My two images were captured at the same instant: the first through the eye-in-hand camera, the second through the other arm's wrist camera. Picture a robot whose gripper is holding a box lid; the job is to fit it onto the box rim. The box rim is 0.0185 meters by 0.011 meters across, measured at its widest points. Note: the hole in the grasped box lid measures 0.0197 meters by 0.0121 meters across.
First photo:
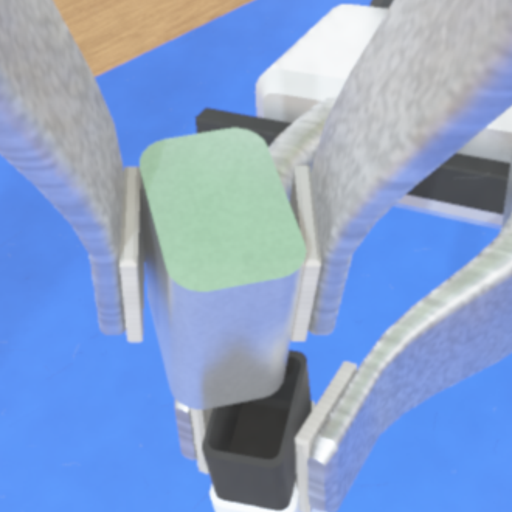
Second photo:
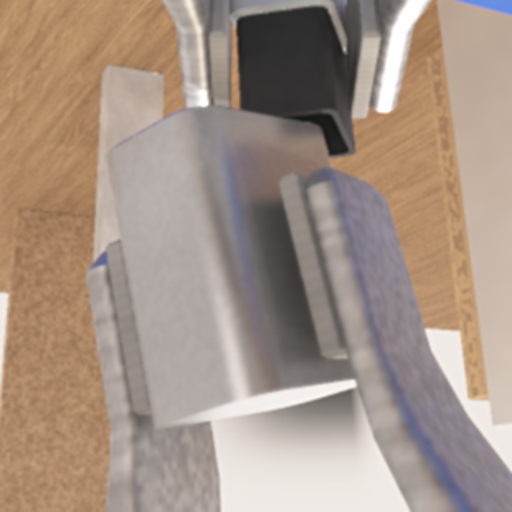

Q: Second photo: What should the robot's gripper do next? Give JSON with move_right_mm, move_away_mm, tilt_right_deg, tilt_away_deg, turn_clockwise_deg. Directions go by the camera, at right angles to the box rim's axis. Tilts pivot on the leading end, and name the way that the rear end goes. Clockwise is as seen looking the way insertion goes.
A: {"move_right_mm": 9.6, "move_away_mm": 7.1, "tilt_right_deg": -10, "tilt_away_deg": 0, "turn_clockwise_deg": 29}
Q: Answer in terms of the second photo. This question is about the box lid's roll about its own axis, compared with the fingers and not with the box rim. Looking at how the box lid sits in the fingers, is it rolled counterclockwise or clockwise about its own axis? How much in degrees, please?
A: 13° counterclockwise
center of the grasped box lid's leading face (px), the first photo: [213, 332]
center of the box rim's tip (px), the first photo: [255, 402]
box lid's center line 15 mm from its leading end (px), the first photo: [216, 270]
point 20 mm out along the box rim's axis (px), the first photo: [237, 312]
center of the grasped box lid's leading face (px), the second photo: [217, 141]
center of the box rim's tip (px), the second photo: [301, 138]
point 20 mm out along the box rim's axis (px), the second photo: [313, 310]
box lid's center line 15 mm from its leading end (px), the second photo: [247, 274]
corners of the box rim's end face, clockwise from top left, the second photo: [237, 119], [335, 107], [357, 155], [272, 164]
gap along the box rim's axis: 2.2 mm
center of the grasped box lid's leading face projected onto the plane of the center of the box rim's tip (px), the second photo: [216, 123]
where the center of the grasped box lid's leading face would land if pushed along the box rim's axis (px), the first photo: [215, 341]
